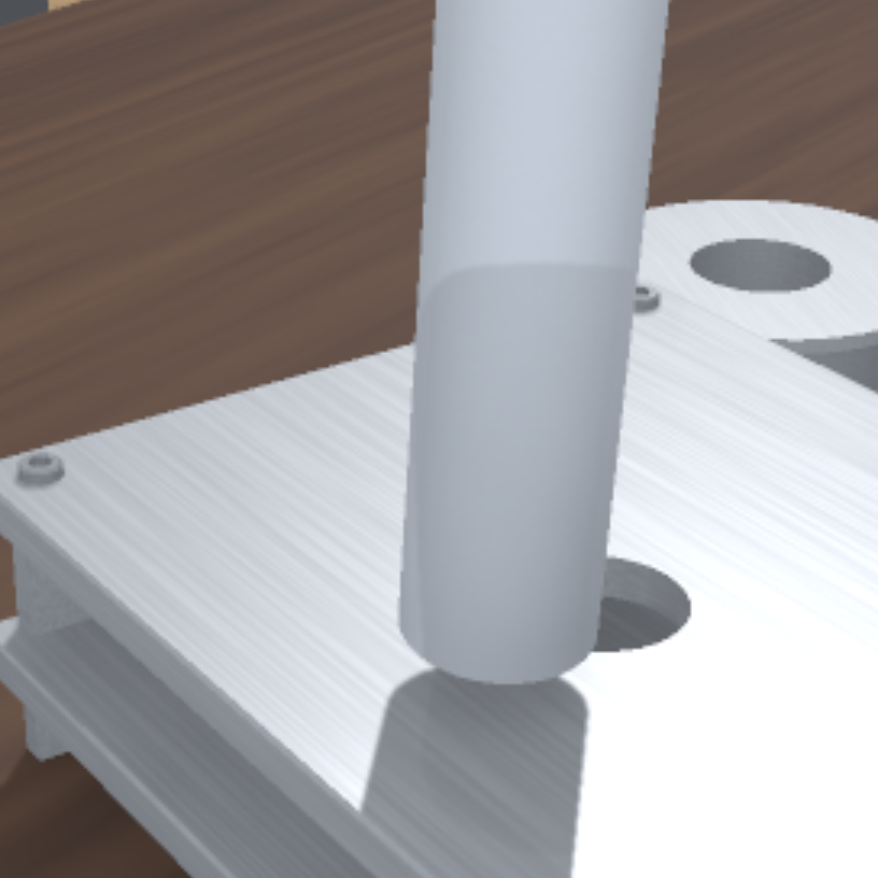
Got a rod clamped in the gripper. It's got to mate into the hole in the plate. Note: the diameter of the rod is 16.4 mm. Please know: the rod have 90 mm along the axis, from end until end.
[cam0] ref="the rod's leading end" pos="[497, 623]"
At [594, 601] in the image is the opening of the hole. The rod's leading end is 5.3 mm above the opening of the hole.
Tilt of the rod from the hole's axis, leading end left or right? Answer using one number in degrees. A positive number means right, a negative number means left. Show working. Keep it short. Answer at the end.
Leading end at [497, 623]
50 mm back along its center line: [546, 60]
If it were straight, that would be at [513, 39]
The difference has a component of 34.9 px right
At about 13.78 px/mm, that's 34.9 / 13.78 = 2.5 mm
Its tail end leans asin(2.5 / 50) = 3° that way, so its leading end points left
Final answer: -3

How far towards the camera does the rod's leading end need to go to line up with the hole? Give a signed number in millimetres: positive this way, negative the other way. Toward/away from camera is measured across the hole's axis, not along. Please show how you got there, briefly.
Leading end at [497, 623], hole at [594, 601]
Gap along the axis ≈ 5.3 mm
Pushed straight in, it lands at [496, 678]
Its miss has a component of 81.0 px closer to the camera
Scale that way ≈ 6.07 px/mm
Offset = 81.0 / 6.07 = 13.3 mm
Final answer: -13.3

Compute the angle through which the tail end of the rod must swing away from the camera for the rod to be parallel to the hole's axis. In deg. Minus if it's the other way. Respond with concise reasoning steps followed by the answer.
Leading end at [497, 623]
50 mm back along its center line: [546, 60]
If it were straight, that would be at [513, 39]
The difference has a component of 16.9 px closer to the camera
At about 4.15 px/mm, that's 16.9 / 4.15 = 4.1 mm
Its tail end leans asin(4.1 / 50) = 5° that way, so its leading end points farther from the camera
Final answer: 5

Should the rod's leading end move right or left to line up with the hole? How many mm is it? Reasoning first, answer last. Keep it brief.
Leading end at [497, 623], hole at [594, 601]
Gap along the axis ≈ 5.3 mm
Pushed straight in, it lands at [496, 678]
Its miss has a component of 95.8 px left
Scale that way ≈ 11.74 px/mm
Offset = 95.8 / 11.74 = 8.2 mm
Final answer: right, 8.2 mm
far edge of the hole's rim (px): [595, 555]
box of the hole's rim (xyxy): [499, 555, 690, 651]
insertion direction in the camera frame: [0.02, 0.90, 0.43]
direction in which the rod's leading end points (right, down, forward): [-0.02, 0.86, 0.51]
